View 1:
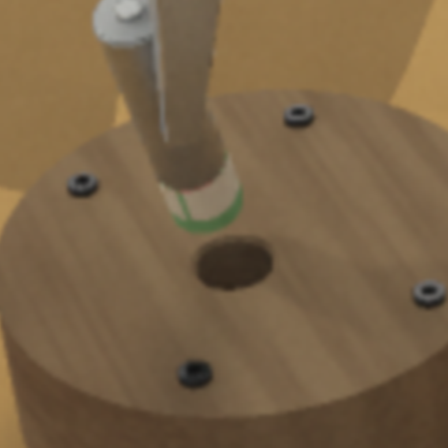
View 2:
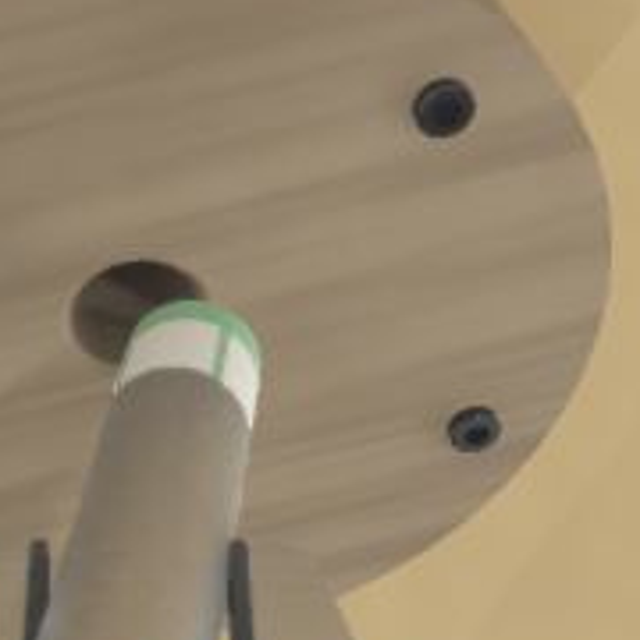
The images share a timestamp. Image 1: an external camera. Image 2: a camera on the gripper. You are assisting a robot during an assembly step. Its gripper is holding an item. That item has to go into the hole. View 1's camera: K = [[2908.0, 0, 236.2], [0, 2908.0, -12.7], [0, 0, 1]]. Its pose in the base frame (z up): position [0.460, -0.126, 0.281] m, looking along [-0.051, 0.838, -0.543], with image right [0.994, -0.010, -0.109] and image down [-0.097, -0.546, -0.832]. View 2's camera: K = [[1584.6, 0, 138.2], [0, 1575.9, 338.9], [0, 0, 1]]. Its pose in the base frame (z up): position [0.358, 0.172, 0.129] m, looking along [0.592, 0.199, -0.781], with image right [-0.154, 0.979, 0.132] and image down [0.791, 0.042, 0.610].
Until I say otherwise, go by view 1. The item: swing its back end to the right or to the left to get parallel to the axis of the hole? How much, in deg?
Right, 8°
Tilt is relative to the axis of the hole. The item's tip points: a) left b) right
b
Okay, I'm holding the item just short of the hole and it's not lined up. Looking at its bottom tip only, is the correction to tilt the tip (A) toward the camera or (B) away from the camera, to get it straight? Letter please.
A
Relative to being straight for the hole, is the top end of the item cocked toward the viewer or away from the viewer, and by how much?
Toward the viewer, 16°
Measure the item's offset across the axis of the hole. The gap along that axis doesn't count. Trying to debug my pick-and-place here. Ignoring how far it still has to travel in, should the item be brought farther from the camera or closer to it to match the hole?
Closer
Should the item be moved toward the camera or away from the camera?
toward the camera
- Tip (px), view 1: [207, 204]
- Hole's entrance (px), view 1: [233, 262]
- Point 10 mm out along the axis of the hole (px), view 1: [225, 206]
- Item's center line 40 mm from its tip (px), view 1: [137, 31]
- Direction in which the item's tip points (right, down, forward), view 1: [0.22, 0.62, 0.75]
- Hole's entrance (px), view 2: [137, 320]
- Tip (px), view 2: [194, 357]
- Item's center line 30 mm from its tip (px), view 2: [141, 589]
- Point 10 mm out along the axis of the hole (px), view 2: [153, 396]
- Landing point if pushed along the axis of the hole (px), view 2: [178, 295]
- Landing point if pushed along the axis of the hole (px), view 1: [214, 250]
